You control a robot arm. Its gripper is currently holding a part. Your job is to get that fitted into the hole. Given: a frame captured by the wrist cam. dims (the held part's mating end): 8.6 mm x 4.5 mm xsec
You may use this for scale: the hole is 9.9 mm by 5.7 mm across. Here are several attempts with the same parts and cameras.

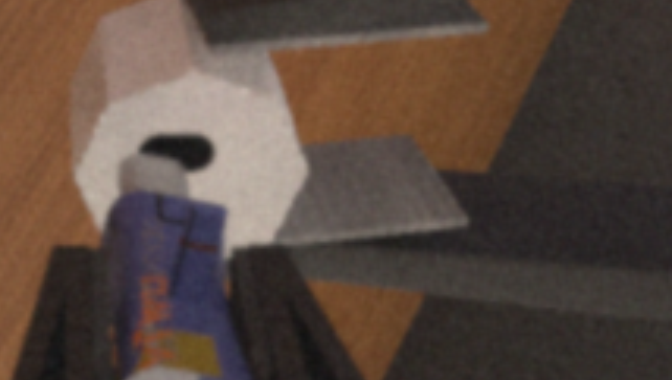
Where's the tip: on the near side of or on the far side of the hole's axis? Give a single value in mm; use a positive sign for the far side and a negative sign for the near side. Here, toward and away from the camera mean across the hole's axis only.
-2

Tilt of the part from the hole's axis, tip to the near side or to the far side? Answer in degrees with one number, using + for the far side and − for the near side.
2

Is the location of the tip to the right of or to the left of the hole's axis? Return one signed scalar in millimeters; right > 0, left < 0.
-3

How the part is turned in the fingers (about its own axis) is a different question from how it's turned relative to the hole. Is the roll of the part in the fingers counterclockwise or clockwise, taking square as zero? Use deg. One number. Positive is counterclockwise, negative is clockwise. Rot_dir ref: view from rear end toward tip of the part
-12
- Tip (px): (151, 171)
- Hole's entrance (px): (176, 153)
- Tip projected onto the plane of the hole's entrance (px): (148, 145)

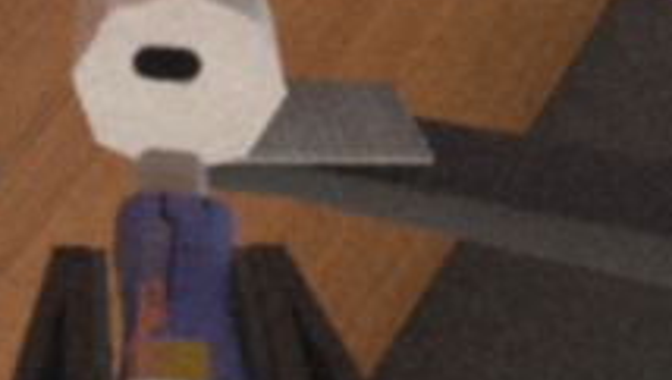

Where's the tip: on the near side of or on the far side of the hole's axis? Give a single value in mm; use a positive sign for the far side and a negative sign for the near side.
0

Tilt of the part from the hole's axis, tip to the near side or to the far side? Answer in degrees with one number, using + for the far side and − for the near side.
0

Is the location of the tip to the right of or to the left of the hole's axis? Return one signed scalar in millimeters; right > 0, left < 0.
0

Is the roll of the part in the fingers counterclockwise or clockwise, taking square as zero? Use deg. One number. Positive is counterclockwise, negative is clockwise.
-4

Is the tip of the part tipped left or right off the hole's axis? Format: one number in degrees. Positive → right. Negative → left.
0
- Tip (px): (170, 164)
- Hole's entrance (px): (166, 63)
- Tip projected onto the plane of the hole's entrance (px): (166, 63)

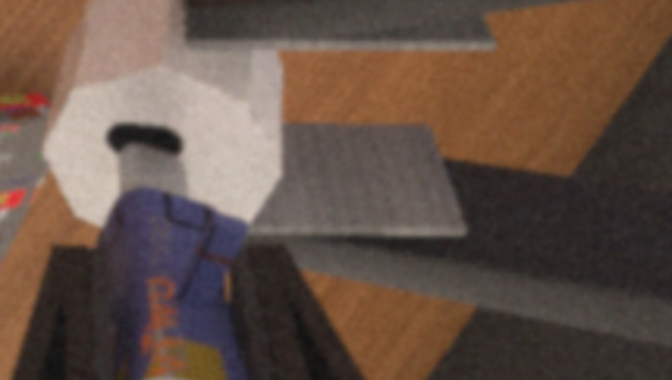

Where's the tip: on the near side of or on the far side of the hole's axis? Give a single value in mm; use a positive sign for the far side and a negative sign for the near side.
1

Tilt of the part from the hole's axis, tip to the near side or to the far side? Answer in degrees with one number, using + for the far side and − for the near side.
7

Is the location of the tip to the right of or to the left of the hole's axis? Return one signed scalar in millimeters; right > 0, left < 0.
1

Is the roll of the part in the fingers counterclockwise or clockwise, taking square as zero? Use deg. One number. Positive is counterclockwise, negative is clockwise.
-20

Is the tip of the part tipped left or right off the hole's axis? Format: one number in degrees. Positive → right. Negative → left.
-9
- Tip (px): (151, 163)
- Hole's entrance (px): (144, 141)
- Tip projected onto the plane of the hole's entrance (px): (153, 147)

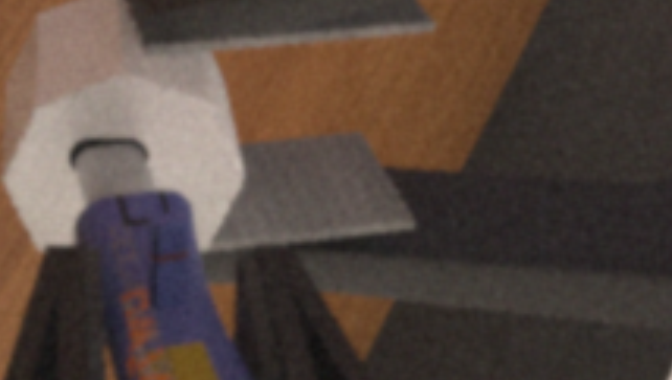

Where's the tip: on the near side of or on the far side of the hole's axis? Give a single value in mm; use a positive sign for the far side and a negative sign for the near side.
0

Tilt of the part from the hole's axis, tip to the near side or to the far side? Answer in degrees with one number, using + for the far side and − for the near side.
-3

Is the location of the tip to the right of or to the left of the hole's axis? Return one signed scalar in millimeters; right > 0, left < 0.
0

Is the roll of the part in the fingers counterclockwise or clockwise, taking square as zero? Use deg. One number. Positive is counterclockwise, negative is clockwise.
0

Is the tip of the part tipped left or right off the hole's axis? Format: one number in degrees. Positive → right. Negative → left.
-9
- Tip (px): (109, 160)
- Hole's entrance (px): (108, 157)
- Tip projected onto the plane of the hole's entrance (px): (108, 155)
